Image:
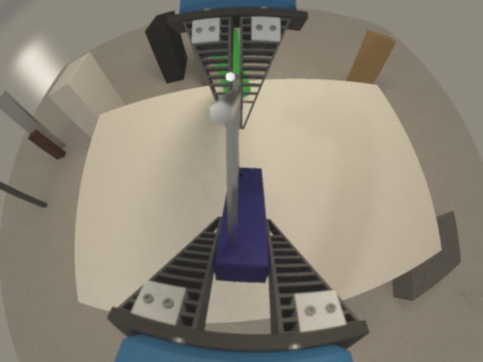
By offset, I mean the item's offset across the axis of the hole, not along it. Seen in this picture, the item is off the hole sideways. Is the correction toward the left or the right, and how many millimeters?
Toward the right, 2.2 mm

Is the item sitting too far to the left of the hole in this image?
Yes

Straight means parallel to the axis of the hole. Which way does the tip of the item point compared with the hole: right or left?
Right

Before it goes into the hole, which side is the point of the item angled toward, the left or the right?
It's angled toward the right.
